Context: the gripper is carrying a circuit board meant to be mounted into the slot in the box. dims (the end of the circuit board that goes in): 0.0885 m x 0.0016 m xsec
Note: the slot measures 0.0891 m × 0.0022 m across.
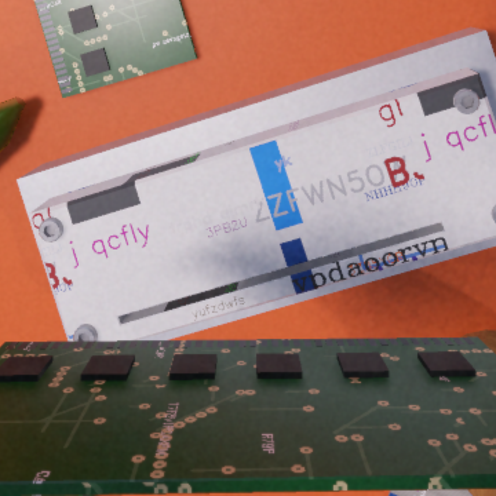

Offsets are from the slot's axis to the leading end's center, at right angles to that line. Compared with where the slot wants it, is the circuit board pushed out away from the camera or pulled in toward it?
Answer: Pulled in
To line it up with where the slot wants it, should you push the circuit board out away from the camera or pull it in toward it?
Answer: Push out
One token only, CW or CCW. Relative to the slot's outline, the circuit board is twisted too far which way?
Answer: CW
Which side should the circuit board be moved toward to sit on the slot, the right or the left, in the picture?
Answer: right
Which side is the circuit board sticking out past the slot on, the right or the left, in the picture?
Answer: left
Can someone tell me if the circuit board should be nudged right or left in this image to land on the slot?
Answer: It should be nudged right.
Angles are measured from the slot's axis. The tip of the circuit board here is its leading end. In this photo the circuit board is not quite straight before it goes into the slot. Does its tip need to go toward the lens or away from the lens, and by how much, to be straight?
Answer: Toward the lens, 11°
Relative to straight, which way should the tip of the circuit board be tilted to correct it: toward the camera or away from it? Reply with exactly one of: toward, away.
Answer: toward
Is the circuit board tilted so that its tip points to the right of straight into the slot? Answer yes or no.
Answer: no
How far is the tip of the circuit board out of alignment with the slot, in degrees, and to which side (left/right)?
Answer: 5 degrees, left
